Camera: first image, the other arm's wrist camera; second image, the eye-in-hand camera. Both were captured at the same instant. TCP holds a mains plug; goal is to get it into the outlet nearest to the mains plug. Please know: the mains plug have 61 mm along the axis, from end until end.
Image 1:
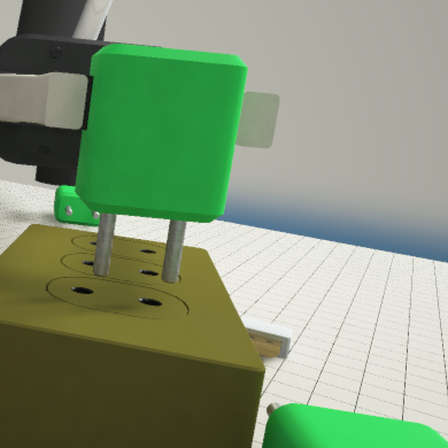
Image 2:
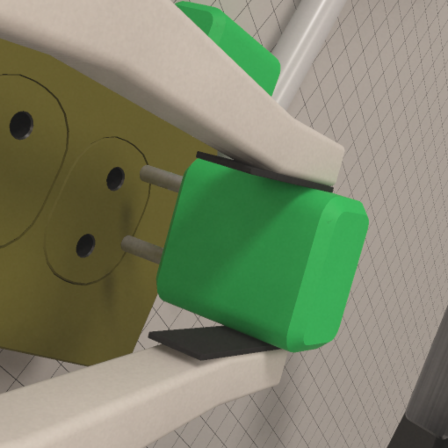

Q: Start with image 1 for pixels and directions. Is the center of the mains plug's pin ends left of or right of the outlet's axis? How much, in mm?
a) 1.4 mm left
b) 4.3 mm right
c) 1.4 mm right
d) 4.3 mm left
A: b
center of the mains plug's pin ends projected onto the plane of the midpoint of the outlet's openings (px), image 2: (115, 201)
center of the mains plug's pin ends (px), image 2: (134, 207)
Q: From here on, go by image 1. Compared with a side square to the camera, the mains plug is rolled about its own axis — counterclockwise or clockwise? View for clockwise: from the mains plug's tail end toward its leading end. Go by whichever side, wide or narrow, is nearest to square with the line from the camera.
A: counterclockwise
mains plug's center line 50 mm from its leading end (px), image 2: (296, 264)
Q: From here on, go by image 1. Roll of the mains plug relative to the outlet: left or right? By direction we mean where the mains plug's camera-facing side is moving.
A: right
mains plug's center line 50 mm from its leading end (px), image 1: (161, 95)
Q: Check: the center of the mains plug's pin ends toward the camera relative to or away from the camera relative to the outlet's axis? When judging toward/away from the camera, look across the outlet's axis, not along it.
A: toward
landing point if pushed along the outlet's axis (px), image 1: (131, 302)
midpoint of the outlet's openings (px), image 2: (100, 212)
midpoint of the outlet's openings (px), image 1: (115, 296)
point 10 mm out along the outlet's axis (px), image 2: (129, 222)
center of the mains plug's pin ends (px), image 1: (134, 278)
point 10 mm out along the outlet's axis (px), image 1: (120, 262)
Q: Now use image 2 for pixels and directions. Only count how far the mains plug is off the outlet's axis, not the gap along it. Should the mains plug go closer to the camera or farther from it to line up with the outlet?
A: Closer
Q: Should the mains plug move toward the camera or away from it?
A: toward
